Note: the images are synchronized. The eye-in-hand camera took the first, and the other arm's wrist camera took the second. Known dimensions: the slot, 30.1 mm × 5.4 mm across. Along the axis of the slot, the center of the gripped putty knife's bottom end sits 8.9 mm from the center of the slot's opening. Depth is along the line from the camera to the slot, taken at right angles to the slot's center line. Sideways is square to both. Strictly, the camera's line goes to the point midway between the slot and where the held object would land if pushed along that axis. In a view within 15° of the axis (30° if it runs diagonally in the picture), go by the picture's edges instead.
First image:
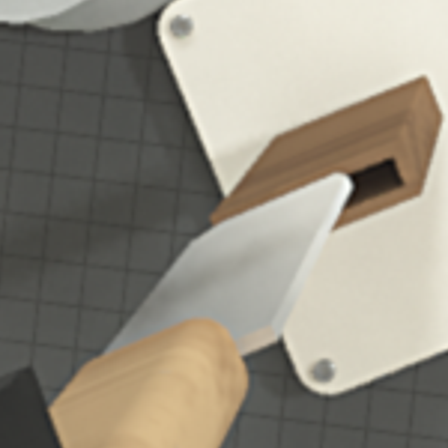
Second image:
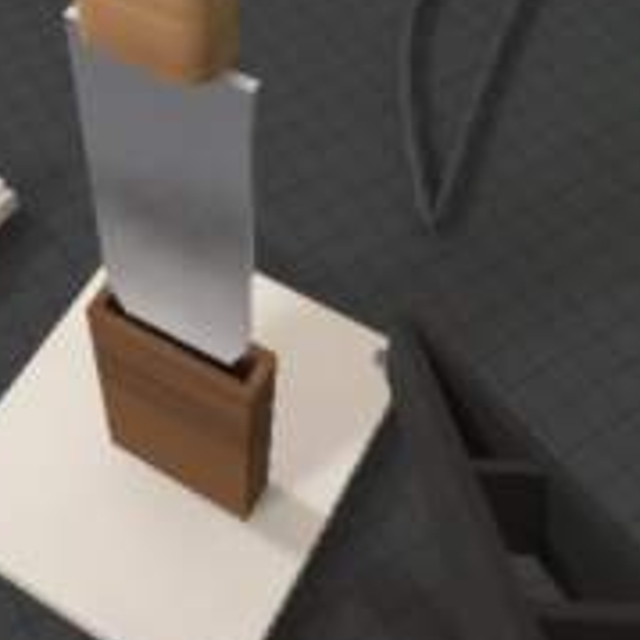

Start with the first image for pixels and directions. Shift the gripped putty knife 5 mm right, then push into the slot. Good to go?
Yes. It's already straight, so go ahead.
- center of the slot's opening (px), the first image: (316, 205)
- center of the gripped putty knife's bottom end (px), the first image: (280, 200)
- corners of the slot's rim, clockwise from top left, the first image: (228, 223), (392, 156), (404, 186), (240, 253)
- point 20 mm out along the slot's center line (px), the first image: (296, 240)
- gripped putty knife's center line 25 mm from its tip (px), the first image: (249, 248)
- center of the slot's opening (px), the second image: (179, 332)
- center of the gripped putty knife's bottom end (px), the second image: (178, 335)
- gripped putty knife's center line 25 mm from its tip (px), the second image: (173, 256)
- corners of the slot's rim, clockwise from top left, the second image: (118, 284), (260, 359), (245, 383), (101, 306)
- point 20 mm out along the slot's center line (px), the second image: (175, 273)
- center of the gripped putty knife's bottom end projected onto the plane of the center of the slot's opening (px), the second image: (180, 359)
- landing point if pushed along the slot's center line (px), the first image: (289, 186)
